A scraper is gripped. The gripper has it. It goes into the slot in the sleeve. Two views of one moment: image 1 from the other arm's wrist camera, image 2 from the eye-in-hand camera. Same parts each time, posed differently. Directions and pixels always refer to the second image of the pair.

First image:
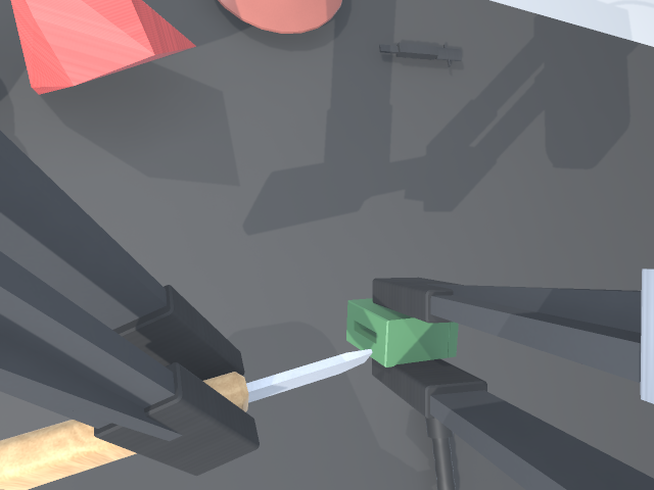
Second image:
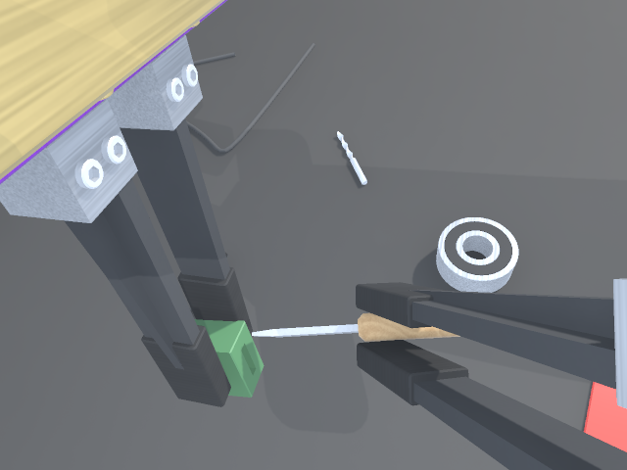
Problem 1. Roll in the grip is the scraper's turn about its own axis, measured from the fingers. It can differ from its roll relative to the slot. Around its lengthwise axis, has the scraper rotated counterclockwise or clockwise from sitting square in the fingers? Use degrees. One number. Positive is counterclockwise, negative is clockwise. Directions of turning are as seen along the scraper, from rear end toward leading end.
-14
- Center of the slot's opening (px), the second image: (248, 359)
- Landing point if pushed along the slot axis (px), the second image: (246, 334)
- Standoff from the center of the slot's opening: 4 mm

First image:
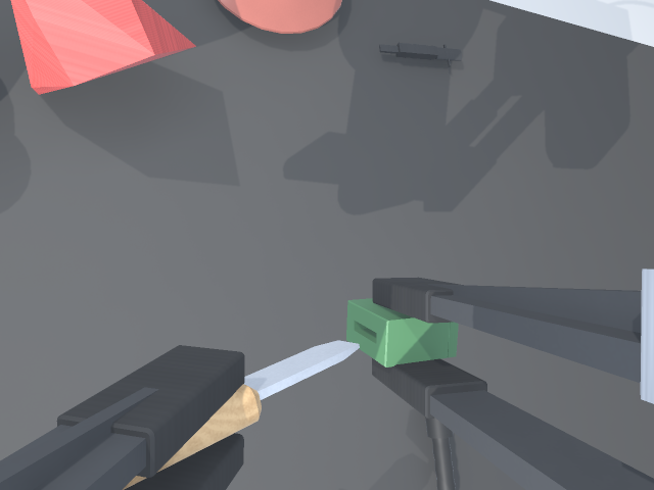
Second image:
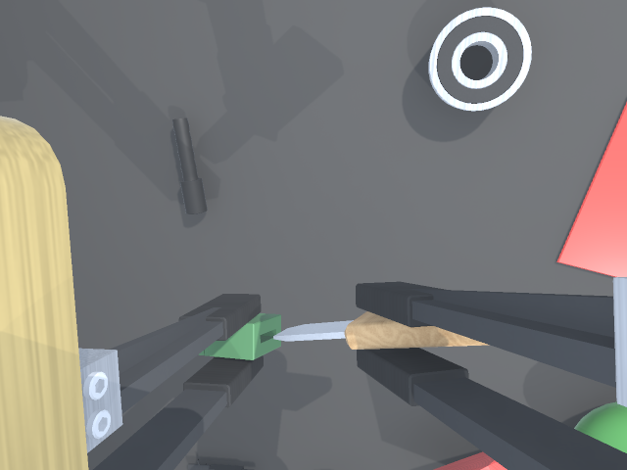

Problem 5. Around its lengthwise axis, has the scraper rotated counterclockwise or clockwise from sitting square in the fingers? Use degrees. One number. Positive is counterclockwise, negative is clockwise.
+10
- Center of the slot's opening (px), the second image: (268, 335)
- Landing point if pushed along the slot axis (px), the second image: (264, 332)
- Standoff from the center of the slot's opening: 7 mm
